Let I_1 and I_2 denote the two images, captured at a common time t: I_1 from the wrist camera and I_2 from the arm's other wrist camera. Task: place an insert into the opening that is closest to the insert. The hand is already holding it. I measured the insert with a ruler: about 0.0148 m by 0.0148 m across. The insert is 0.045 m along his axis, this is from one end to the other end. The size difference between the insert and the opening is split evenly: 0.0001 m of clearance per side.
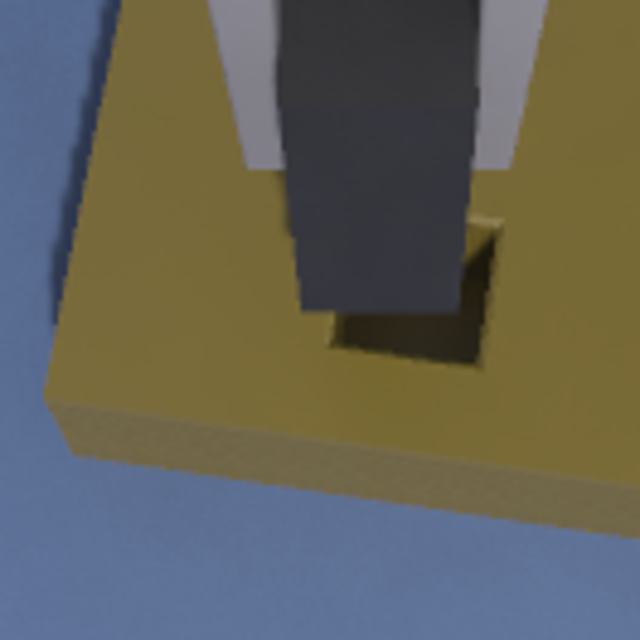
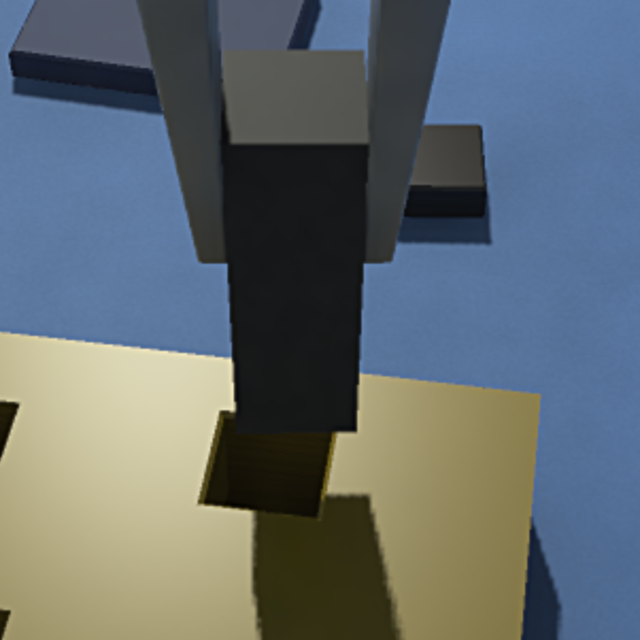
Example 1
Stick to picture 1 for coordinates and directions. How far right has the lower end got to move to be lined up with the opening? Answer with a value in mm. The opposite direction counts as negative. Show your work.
Lower end at [379, 238], opening at [414, 282]
Gap along the axis ≈ 14.2 mm
Pushed straight in, it lands at [379, 290]
Its miss has a component of 35.3 px left
Scale that way ≈ 9.89 px/mm
Offset = 35.3 / 9.89 = 3.6 mm
Answer: 3.6
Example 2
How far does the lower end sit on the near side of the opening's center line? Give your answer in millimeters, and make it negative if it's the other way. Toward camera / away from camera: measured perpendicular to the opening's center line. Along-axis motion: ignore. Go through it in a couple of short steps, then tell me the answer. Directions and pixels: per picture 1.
Picture 1: lower end at [379, 238], opening at [414, 282]
Picture 2: lower end at [296, 387], opening at [269, 463]
Let g be the gap along the axis, d the offset away from picture 1's camera, and s the offset to the right in picture 1
s ≈ -3.6 mm
In picture 1 it looks 4.0 mm out along the axis: 0.35 g + 0.94 d + 0.02 s = 4.0
In picture 2 it looks 9.4 mm out along the axis: 0.62 g - 0.78 d + 0.04 s = 9.4
Solving: g = 14.2 mm, d = -1.0 mm
Answer: 1.0
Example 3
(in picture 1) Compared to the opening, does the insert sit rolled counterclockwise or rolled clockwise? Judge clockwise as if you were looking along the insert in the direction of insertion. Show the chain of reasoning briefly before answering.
Across its lower end, its midline runs from [300, 238] to [457, 238]
Matched to the opening, that would run from [301, 227] to [456, 249]
So it's rolled about 9° counterclockwise
Answer: Counterclockwise
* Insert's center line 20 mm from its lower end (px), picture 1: [378, 152]
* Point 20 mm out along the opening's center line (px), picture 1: [417, 207]
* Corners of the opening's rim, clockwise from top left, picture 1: [353, 203], [498, 224], [477, 363], [330, 341]
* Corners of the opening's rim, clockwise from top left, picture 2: [223, 413], [333, 426], [317, 515], [203, 501]
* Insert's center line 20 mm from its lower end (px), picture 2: [295, 272]
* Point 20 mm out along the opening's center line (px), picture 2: [266, 361]
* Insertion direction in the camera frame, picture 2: [-0.02, 0.60, 0.80]
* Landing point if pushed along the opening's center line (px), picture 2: [296, 458]
